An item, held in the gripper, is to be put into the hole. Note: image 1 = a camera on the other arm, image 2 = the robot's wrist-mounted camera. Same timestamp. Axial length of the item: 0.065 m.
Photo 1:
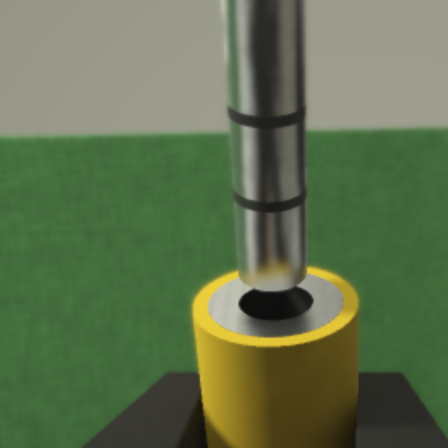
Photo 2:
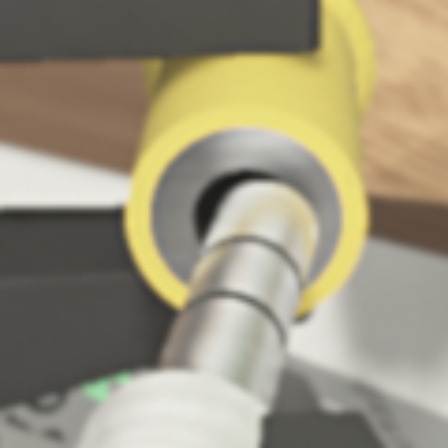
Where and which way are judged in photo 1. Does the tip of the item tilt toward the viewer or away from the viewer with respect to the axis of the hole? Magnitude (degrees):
away, 7 degrees
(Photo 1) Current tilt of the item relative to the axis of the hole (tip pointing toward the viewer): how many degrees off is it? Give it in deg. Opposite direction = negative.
-7
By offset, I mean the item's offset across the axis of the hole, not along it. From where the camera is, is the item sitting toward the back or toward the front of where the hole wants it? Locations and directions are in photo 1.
back
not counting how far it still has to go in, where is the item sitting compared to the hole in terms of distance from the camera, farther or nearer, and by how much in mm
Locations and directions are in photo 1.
farther, 1.5 mm
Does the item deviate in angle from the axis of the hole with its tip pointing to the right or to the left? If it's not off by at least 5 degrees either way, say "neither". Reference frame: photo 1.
neither
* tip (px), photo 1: (273, 280)
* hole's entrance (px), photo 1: (276, 302)
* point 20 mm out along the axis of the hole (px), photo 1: (264, 85)
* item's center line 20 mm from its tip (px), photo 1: (265, 70)
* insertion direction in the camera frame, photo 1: [-0.01, 0.86, 0.50]
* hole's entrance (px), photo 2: (246, 218)
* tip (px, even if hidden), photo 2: (268, 223)
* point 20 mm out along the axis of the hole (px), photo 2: (233, 355)
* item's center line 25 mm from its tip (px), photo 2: (203, 417)
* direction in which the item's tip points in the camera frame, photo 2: [0.08, -0.43, 0.90]
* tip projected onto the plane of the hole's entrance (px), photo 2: (269, 214)
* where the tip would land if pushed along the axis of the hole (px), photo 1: (274, 294)
